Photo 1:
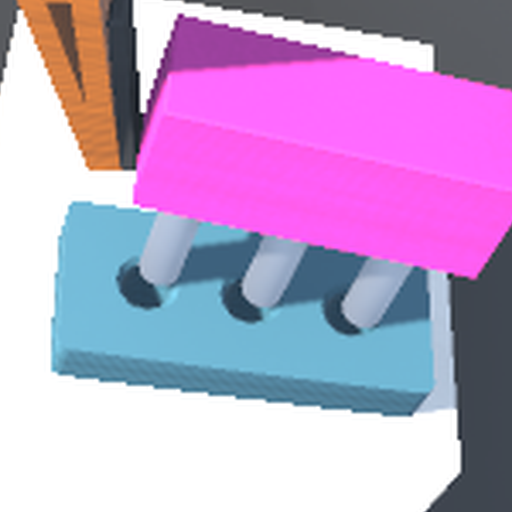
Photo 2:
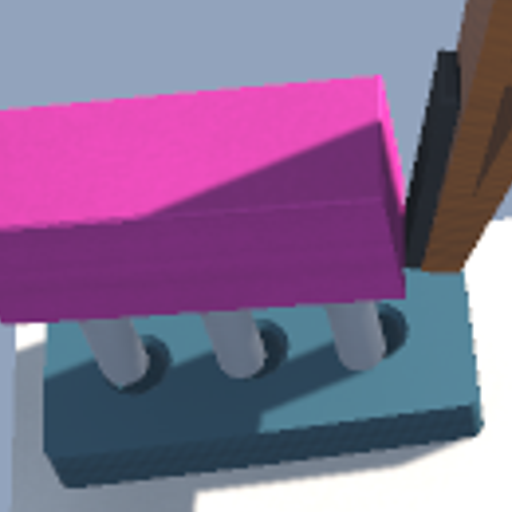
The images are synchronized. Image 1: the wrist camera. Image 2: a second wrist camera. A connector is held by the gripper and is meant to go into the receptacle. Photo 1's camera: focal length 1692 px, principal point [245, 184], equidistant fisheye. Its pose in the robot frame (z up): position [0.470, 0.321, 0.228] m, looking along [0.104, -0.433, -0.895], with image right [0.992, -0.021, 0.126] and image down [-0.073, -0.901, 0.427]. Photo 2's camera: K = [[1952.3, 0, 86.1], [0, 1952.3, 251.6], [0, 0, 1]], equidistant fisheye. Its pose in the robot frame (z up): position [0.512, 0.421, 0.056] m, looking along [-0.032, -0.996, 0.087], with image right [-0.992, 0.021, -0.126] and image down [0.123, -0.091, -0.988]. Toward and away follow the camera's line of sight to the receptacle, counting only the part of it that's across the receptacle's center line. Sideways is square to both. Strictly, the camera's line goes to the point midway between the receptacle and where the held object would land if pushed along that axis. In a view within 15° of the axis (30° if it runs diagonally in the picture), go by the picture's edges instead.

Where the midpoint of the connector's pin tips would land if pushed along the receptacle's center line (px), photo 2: [242, 358]

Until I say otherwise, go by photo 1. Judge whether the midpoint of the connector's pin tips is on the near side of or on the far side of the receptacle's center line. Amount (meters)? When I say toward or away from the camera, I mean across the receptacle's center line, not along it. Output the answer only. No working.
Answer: Far side, 0.0014 m
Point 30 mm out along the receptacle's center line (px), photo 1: [327, 149]
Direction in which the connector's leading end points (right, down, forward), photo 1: [-0.25, 0.57, 0.78]
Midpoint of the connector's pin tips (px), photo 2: [242, 357]
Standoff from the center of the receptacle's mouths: 0.0003 m

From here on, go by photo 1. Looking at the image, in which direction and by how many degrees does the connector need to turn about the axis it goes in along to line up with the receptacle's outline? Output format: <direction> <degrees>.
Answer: counterclockwise 5

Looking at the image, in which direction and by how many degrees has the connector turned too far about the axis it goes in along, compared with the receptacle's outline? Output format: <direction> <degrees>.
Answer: clockwise 5
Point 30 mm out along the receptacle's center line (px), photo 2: [191, 170]
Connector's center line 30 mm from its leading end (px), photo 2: [178, 188]
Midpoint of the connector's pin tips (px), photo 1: [261, 289]

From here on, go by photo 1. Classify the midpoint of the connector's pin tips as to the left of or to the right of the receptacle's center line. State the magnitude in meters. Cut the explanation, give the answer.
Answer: Right, 0.0007 m

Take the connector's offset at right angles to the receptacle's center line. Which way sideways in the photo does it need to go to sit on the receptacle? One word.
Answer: left

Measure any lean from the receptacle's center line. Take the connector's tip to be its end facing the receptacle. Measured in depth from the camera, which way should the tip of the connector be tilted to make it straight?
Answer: Away from the camera
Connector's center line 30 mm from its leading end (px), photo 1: [338, 134]
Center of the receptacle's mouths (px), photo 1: [251, 297]
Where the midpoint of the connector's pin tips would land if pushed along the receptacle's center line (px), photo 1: [261, 290]

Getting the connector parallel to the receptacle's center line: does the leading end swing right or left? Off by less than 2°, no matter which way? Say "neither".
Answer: neither

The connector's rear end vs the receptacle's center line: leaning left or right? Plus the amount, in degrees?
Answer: Left, 1°
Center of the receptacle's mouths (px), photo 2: [253, 348]

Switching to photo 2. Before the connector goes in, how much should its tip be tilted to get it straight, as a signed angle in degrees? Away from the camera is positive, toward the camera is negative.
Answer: -2°

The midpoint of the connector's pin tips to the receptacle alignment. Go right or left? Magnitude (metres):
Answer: Right, 0.0014 m
